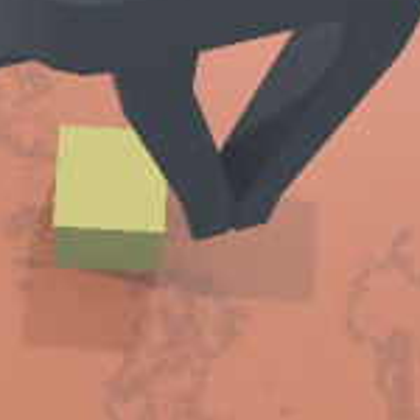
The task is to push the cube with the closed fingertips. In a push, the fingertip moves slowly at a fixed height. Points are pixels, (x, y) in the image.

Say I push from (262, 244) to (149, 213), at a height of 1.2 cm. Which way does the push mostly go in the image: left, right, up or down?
left

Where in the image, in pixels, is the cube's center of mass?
(109, 199)

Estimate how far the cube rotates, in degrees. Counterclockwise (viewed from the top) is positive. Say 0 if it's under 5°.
0
